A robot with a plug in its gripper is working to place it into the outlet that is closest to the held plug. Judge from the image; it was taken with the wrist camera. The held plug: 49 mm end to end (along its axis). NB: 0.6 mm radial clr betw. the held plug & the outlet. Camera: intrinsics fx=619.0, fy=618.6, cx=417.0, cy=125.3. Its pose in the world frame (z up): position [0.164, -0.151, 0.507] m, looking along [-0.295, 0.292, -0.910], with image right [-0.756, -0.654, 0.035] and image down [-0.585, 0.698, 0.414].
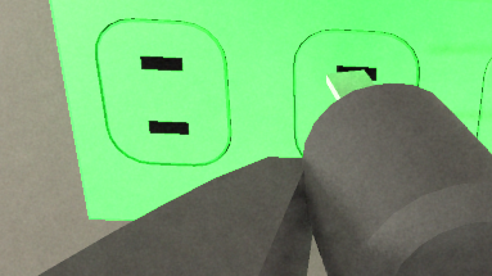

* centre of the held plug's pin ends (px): [345, 110]
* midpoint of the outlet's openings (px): [355, 105]
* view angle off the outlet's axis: 23°
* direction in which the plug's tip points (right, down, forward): [-0.34, -0.43, 0.84]
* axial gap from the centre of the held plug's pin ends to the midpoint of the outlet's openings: 0.011 m
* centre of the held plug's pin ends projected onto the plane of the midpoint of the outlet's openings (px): [349, 86]
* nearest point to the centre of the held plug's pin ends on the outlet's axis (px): [352, 131]
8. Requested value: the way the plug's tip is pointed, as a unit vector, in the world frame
[0.26, 0.17, -0.95]
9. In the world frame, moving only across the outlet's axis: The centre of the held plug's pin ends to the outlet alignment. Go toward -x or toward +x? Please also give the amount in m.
-x, 0.003 m
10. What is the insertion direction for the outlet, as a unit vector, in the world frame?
[0.00, 0.00, -1.00]
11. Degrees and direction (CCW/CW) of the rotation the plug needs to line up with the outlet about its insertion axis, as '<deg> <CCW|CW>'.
2 CW
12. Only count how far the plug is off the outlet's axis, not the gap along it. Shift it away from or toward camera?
Away
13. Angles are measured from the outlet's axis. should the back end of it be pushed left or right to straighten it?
left
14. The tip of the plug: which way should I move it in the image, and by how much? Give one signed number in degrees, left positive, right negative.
-18°
